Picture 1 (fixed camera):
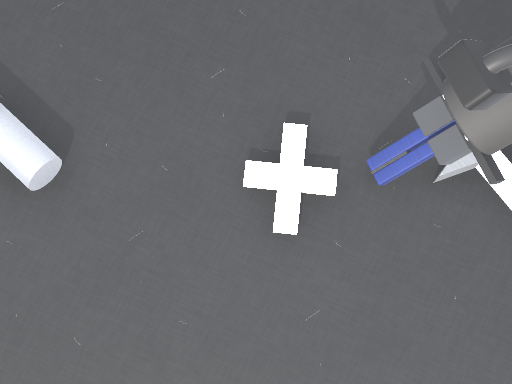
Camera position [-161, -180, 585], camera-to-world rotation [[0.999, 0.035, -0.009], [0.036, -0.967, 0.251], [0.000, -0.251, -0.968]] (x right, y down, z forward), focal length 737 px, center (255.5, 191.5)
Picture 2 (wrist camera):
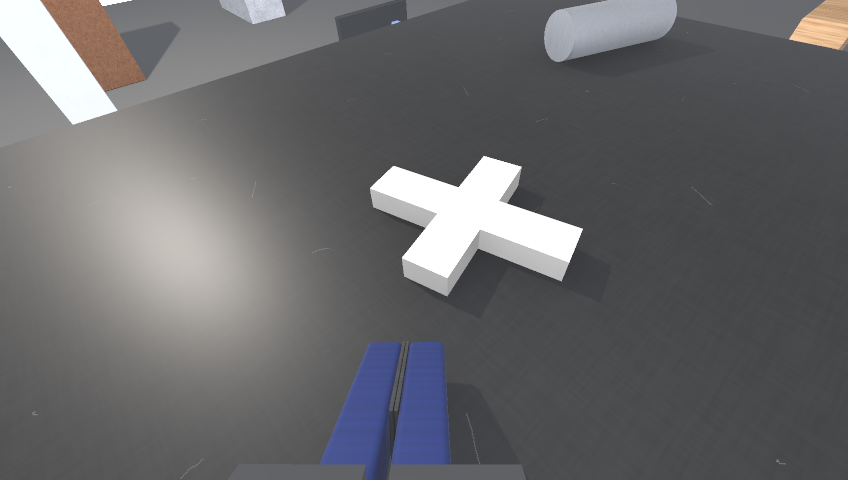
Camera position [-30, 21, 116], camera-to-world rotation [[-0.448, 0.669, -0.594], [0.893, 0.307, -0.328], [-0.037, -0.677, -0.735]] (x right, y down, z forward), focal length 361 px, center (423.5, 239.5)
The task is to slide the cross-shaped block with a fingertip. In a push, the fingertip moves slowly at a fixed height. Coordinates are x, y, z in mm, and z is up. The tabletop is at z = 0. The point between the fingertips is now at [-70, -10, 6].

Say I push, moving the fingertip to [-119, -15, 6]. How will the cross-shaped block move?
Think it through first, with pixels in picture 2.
The push goes from [406, 359] to [454, 249].
In picture 2, it goes mostly up.
The center of mass is at [467, 217].
The push's line passes through the center of mass.
Pushing up, through the center of mass, slides it with almost no turn.
Answer: It slides along with almost no turn.

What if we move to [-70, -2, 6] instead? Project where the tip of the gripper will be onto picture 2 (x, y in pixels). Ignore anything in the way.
[430, 370]

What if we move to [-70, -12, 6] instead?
[402, 357]

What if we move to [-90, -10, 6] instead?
[433, 310]

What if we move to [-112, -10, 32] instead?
[460, 217]
